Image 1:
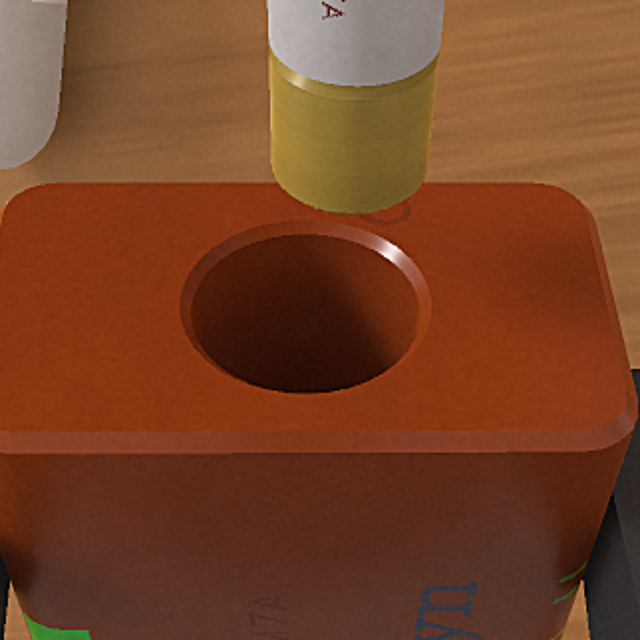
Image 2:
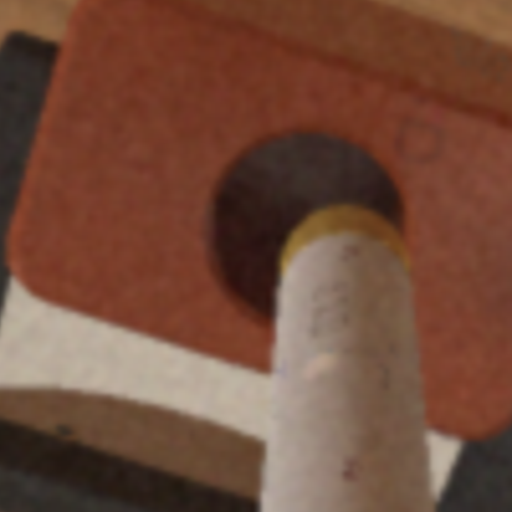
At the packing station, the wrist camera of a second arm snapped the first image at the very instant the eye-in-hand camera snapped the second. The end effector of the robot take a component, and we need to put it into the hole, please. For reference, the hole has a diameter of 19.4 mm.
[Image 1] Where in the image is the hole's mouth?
(305,301)
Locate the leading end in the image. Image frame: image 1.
(349,173)
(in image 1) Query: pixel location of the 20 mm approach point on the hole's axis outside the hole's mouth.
(306,86)
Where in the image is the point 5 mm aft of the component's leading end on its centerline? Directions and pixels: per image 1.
(351,115)
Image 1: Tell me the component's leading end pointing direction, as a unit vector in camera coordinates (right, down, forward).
[-0.01, 0.59, 0.81]
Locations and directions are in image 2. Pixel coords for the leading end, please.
(345,266)
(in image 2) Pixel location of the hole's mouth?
(309,234)
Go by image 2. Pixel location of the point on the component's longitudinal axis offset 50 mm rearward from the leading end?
(347,450)
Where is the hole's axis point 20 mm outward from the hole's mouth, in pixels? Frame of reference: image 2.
(306,290)
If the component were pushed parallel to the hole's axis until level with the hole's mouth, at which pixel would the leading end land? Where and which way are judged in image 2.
(345,234)
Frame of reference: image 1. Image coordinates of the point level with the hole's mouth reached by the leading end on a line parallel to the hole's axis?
(344,291)
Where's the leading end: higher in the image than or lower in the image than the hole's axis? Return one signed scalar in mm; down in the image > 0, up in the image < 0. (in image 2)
-0.1
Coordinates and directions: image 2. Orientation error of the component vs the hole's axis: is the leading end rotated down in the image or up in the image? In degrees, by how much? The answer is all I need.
0°
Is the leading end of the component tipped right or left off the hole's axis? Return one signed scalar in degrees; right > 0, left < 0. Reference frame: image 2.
0
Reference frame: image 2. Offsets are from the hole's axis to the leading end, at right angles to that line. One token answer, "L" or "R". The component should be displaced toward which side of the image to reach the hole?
L
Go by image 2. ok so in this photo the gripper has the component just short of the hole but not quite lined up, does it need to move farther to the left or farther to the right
farther to the left
